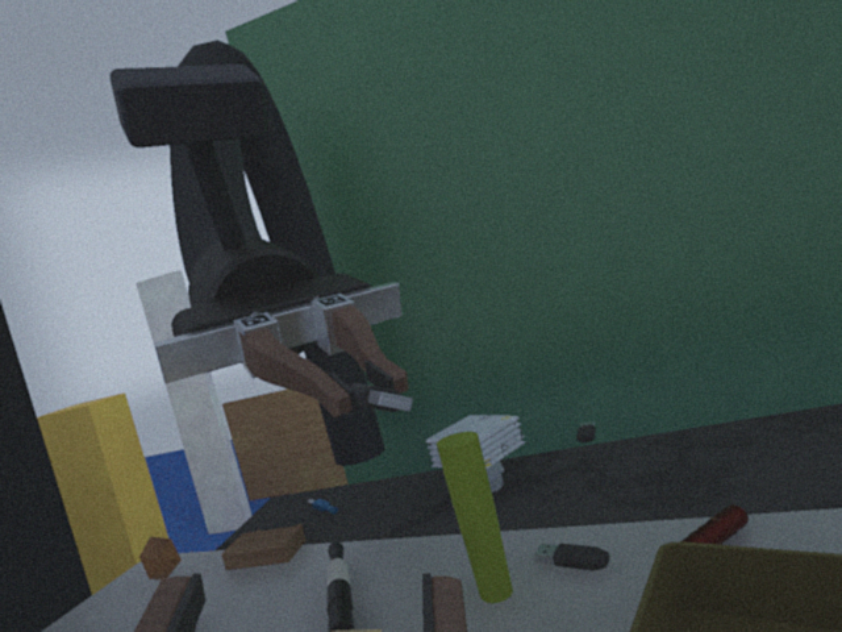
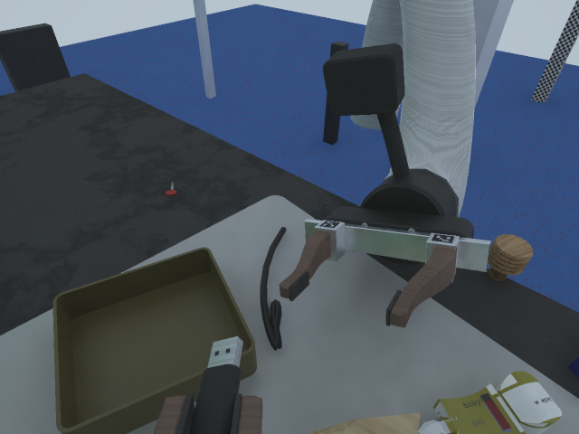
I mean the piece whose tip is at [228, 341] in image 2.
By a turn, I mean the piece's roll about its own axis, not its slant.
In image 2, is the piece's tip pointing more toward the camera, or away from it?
away
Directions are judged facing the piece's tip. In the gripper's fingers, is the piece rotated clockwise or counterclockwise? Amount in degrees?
clockwise, 29°
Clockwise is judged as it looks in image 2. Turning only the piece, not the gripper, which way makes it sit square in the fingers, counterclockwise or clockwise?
clockwise
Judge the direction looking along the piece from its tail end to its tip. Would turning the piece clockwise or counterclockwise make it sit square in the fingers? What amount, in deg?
clockwise, 29°
